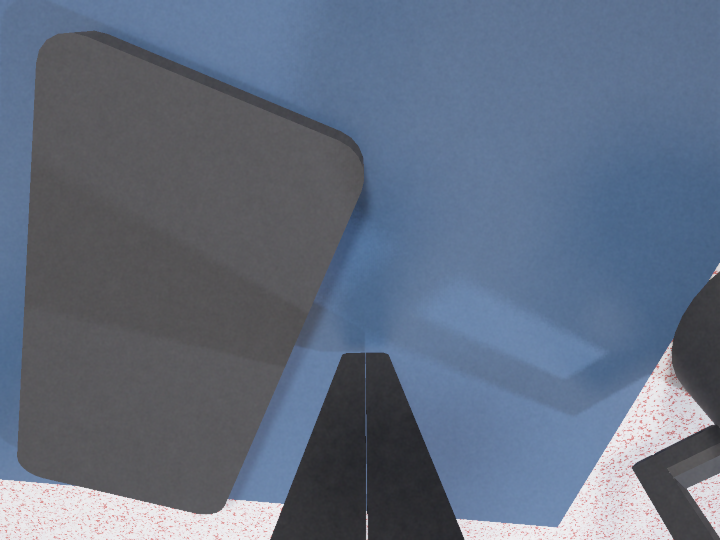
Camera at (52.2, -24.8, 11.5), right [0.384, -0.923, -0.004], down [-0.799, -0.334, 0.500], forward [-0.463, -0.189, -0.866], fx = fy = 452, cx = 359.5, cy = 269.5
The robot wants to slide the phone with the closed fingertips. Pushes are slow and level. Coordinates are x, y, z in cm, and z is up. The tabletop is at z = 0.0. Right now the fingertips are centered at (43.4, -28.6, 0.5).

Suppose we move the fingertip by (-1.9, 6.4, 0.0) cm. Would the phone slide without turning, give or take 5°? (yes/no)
yes
